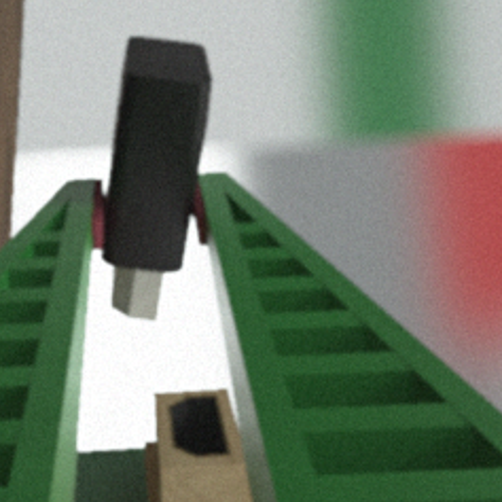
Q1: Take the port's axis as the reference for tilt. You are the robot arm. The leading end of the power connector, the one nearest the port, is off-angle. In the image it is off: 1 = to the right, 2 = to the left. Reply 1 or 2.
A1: 2
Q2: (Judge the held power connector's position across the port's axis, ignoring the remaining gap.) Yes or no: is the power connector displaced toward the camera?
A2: No
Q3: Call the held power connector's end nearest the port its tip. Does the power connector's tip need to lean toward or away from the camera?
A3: It needs to lean toward the camera.
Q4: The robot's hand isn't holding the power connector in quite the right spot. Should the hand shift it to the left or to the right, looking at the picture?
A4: It should shift it to the right.
